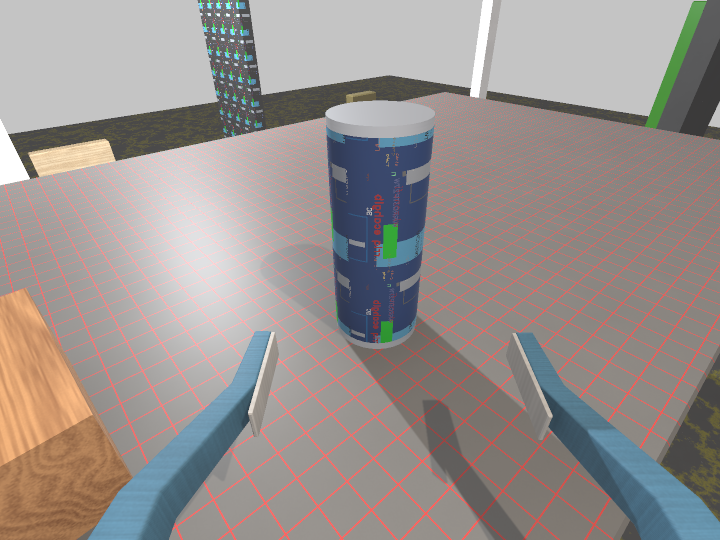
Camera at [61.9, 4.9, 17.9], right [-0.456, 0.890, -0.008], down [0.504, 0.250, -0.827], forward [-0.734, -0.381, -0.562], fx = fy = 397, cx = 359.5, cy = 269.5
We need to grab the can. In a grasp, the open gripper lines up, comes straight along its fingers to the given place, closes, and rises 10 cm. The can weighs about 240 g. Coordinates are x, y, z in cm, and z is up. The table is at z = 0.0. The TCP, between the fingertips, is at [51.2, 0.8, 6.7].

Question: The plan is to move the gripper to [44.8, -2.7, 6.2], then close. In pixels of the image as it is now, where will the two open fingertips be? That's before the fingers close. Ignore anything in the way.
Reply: [297, 255] and [462, 255]

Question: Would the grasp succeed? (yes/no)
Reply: no

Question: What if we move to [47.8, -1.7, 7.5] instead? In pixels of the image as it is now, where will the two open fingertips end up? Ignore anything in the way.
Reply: [276, 267] and [470, 267]

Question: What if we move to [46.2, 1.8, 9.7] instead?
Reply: [358, 226] and [568, 226]

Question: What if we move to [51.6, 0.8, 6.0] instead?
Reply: [273, 361] and [503, 363]

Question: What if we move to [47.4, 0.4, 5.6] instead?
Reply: [322, 307] and [510, 308]

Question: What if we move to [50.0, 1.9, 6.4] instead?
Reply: [319, 338] and [542, 339]

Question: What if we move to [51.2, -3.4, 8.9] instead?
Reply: [186, 270] and [411, 270]

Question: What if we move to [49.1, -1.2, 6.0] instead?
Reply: [273, 311] and [469, 311]

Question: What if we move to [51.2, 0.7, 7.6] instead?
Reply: [272, 324] and [510, 325]
